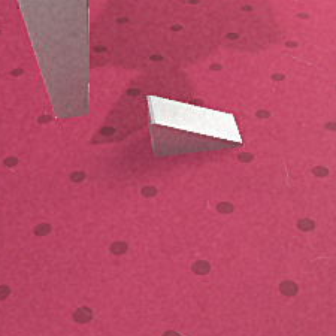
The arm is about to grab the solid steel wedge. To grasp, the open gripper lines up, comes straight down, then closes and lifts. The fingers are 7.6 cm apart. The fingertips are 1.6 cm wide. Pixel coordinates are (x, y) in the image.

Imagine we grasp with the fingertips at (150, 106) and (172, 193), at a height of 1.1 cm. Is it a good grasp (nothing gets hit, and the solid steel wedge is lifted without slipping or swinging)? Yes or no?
Yes
